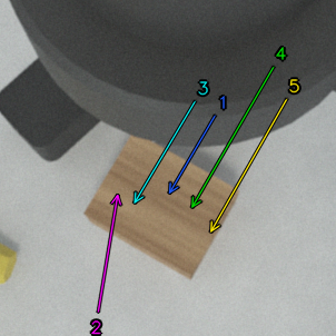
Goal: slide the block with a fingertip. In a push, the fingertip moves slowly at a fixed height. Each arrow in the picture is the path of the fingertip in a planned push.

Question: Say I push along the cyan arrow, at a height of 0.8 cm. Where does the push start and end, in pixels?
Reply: From (195, 101) to (134, 202)

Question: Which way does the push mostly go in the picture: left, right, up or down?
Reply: down

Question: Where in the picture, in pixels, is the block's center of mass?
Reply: (162, 207)

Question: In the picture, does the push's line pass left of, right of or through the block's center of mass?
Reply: Left of it

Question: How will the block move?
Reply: It slides, and turns counterclockwise by about 50° (seen from above).
